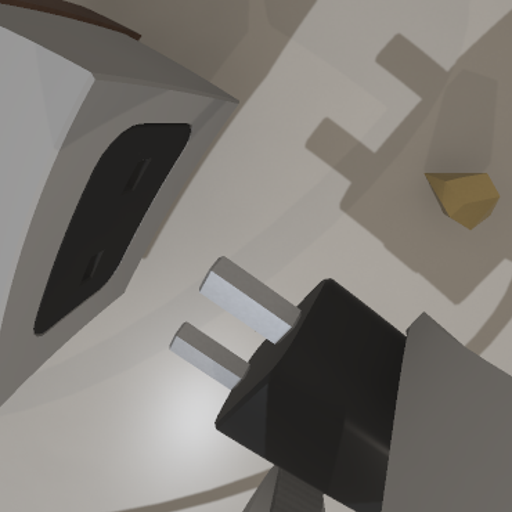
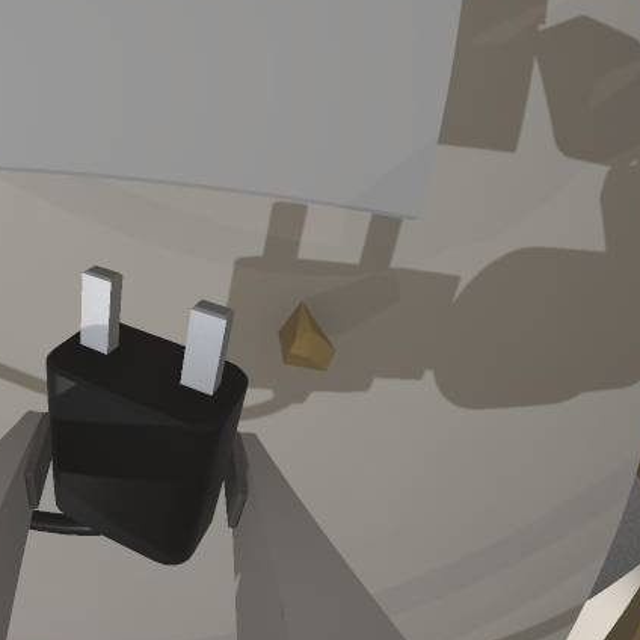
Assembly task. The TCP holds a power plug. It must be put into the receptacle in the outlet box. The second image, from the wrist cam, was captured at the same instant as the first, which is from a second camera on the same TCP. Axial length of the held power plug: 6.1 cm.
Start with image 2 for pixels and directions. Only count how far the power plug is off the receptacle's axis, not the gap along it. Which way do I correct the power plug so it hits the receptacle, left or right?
right
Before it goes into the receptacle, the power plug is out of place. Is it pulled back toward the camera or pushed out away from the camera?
Pulled back
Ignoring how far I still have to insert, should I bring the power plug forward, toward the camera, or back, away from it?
I should bring it back.
